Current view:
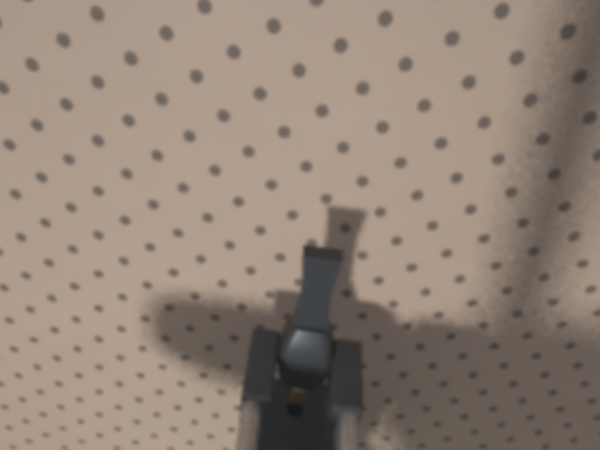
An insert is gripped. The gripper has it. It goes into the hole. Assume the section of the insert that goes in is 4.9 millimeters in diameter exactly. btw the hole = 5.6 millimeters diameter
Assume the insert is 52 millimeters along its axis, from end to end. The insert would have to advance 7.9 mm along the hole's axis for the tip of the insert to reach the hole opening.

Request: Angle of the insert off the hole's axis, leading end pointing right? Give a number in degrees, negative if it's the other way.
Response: 0

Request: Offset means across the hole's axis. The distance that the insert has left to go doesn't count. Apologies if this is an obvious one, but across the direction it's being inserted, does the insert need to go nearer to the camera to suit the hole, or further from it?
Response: further

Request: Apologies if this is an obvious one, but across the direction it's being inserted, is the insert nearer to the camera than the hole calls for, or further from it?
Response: nearer
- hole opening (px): [295, 409]
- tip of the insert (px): [297, 396]
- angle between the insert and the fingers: 90 degrees
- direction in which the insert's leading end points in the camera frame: [-0.10, 0.66, 0.74]
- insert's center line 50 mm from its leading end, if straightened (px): [322, 261]
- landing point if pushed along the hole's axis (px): [294, 412]
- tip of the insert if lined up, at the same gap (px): [298, 393]
